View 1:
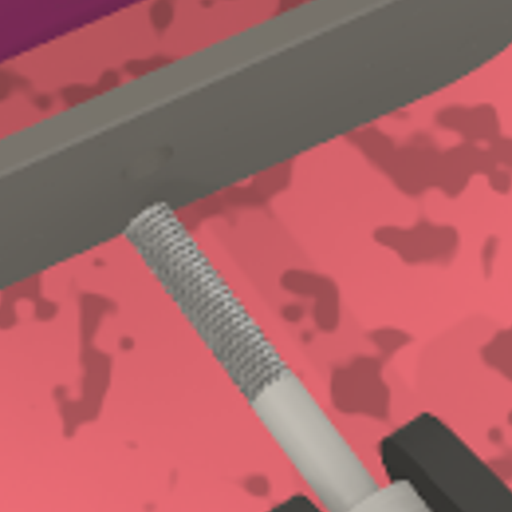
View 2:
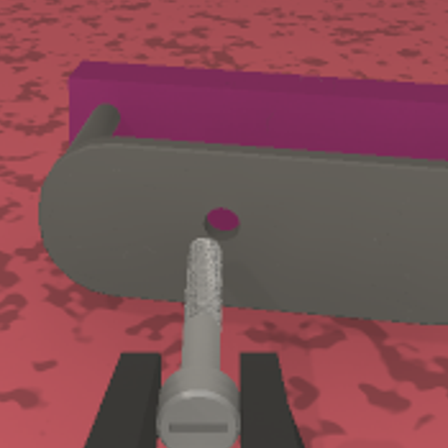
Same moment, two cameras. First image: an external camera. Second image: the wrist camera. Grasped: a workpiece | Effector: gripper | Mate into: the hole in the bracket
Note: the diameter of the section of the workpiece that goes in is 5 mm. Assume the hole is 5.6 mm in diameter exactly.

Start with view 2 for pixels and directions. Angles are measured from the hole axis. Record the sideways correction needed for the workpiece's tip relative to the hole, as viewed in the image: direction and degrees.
Right, 6°

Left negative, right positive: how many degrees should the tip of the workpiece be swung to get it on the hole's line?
6°

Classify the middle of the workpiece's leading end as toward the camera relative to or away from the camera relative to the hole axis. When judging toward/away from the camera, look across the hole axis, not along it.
Away

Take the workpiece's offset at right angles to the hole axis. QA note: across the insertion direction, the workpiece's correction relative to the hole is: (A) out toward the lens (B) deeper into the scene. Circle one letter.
A
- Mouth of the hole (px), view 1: (147,163)
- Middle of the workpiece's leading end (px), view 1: (145,218)
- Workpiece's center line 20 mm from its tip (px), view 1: (273,391)
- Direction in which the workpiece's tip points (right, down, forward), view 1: [-0.53, -0.75, 0.39]
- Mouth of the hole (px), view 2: (221,224)
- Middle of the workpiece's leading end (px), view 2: (205,251)
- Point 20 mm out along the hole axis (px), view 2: (204,296)
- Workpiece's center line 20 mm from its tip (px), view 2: (202,330)
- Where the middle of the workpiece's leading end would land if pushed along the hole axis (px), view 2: (208,238)
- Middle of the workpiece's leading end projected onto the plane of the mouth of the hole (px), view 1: (125,184)
